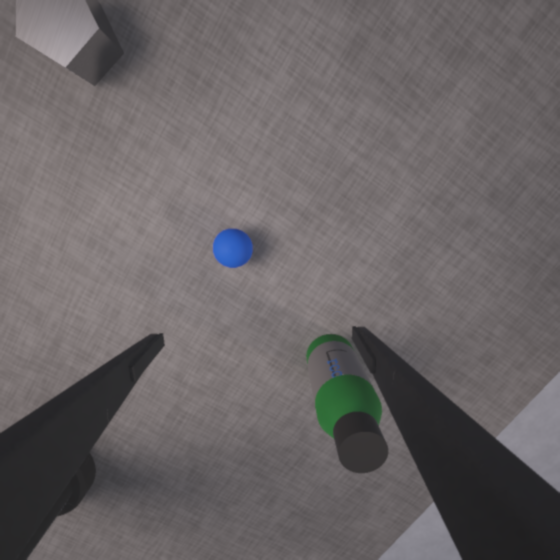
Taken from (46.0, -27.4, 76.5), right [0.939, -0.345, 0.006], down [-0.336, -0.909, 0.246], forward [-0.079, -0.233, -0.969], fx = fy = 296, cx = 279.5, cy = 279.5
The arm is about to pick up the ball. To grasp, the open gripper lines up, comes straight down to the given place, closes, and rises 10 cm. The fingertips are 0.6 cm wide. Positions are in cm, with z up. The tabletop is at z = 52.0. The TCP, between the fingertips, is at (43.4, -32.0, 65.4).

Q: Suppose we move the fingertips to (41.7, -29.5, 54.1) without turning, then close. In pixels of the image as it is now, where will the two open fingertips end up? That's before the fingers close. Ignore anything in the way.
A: (184, 253) and (284, 249)

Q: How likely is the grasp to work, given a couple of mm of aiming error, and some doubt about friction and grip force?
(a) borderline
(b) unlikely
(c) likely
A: a

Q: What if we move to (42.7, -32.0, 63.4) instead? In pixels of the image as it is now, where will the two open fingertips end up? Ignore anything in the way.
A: (164, 326) and (325, 320)

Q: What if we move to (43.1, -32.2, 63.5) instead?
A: (174, 328) and (336, 323)

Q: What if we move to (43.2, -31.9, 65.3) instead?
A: (157, 339) and (344, 332)

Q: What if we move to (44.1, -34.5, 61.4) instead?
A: (221, 343) and (359, 338)
